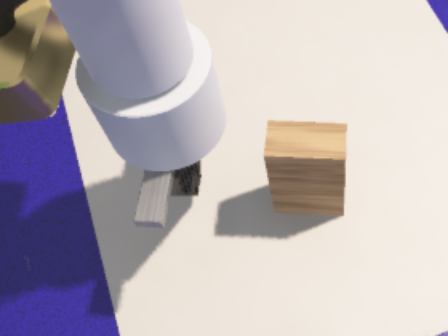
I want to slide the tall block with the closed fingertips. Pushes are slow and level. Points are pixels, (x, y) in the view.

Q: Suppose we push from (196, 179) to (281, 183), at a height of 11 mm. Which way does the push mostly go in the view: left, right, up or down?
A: right

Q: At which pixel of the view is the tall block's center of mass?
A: (308, 171)

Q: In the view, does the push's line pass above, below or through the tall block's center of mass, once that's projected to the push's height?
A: Through it

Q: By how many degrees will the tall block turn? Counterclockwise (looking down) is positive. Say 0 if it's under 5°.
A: 0
